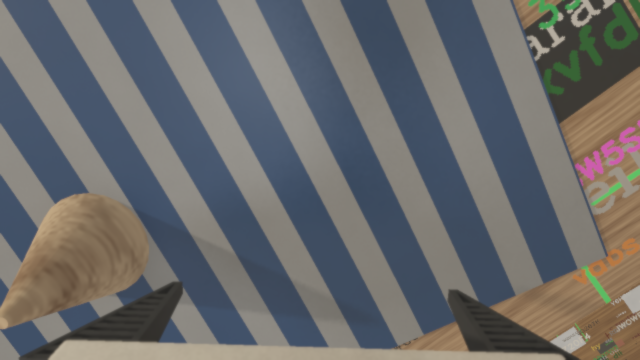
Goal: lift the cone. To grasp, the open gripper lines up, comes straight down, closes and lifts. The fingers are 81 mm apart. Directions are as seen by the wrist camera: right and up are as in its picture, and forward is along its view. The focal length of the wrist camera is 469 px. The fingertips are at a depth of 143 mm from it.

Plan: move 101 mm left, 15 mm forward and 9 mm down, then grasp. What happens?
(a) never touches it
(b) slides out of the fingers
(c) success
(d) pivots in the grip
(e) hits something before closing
c

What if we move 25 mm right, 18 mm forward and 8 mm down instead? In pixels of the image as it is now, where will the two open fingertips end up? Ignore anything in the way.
[270, 297] and [505, 304]

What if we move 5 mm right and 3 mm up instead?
[200, 278] and [465, 285]

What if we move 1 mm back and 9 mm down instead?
[181, 317] and [449, 325]

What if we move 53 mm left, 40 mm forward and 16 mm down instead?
[76, 305] and [284, 311]
